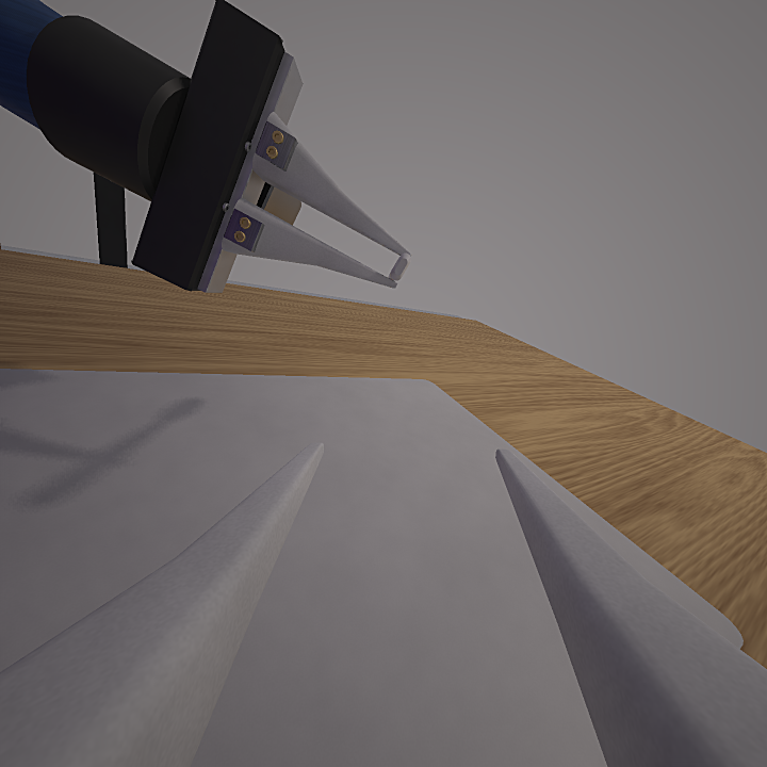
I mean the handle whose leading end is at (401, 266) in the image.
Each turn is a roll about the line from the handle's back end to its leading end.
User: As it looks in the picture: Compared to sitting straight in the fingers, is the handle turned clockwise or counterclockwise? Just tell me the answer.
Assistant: clockwise
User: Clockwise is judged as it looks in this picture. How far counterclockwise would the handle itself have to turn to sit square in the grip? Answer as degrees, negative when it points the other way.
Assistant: +4
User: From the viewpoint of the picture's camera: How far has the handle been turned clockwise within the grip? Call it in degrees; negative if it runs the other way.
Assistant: +4
